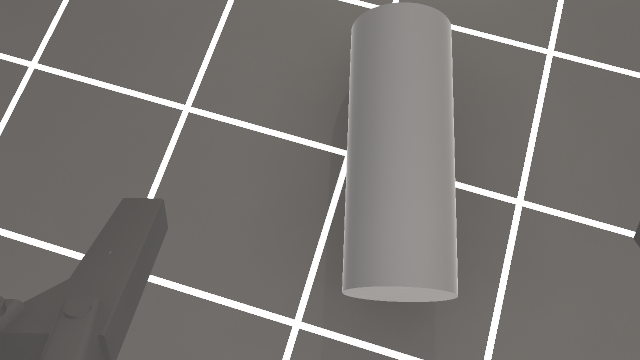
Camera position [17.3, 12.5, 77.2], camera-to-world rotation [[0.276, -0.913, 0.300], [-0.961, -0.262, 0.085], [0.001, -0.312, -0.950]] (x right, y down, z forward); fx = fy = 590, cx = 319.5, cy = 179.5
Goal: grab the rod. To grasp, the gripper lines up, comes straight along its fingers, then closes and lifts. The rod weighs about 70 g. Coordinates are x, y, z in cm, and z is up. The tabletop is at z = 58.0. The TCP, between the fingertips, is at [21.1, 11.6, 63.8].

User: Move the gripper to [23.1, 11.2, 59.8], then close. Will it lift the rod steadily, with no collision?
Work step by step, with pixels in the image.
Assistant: Open fingertips: [231, 189] and [590, 197]
Their height above the table: 1.8 cm
Way in: clear.
The fingers overlap it by 2.9 cm from their tips.
Width at the pads: 3.3 cm
Once gripped, the pads press on it head-on.
Weight: about 70 g
Center of mass: [400, 153]
The pads can hold that.
Answer: Yes
